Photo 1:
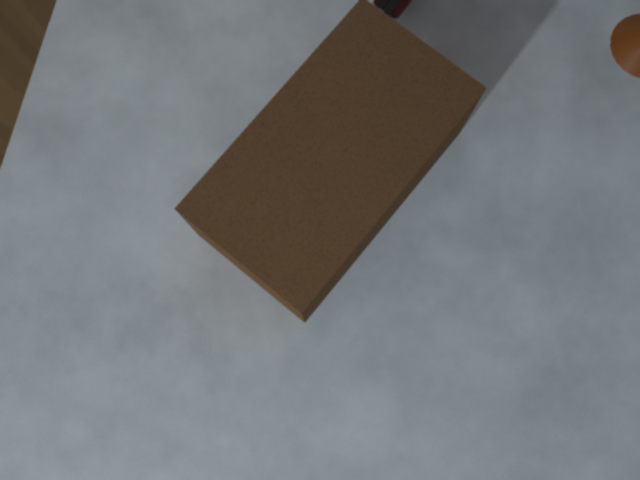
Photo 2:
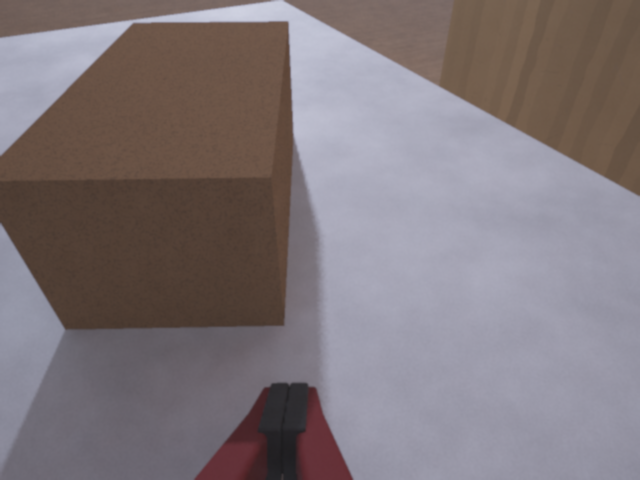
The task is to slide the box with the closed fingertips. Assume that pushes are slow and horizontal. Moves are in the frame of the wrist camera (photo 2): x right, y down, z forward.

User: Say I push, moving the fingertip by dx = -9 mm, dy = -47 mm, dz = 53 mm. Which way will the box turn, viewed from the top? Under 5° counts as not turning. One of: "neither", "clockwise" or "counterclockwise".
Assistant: counterclockwise
